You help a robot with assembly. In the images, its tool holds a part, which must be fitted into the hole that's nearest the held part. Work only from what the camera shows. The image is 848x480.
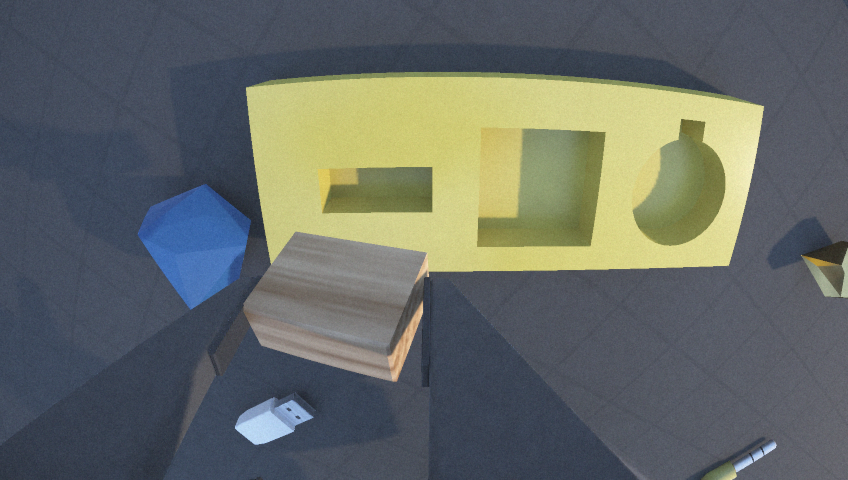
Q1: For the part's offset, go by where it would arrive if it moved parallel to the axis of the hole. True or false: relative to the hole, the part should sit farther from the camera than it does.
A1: False
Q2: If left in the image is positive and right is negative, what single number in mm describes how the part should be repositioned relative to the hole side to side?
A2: +2.2 mm
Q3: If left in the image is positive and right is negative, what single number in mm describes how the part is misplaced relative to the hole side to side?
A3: -2.2 mm
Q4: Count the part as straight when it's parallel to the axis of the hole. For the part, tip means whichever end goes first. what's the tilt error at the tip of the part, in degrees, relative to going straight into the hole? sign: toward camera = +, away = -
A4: +20°
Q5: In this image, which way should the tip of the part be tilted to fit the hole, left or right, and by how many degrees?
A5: Left, 9 degrees
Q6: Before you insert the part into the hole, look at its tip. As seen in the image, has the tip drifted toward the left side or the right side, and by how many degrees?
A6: The right side, 9 degrees
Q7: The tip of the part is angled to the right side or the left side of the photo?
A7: It is angled to the right side.
